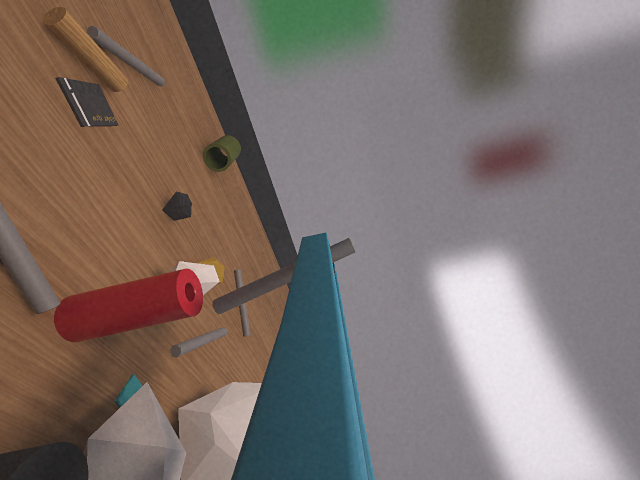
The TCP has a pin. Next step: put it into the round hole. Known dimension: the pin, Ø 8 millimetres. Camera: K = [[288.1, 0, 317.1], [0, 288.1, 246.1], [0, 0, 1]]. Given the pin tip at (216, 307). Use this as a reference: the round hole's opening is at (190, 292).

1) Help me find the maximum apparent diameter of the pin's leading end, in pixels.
14 px
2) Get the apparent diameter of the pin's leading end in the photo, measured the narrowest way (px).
6 px
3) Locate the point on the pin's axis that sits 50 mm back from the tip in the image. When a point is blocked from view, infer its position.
(306, 265)
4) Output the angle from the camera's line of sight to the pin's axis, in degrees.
66°
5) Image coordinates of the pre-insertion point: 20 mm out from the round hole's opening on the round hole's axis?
(233, 282)
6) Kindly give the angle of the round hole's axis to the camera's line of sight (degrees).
61°
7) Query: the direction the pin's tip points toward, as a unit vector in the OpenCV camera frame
[-0.91, 0.42, 0.04]
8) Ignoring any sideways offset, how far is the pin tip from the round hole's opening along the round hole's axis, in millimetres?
1.9 mm
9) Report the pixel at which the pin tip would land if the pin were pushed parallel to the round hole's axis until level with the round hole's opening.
(212, 307)
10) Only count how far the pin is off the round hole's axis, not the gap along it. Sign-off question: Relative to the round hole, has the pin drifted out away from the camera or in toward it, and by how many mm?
Out away from the camera, 18.1 mm
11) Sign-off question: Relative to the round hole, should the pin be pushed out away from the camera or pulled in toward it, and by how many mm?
In toward the camera, 18.1 mm
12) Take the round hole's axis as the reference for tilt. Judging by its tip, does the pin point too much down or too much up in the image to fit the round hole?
down
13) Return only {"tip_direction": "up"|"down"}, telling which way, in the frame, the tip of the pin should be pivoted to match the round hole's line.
{"tip_direction": "up"}
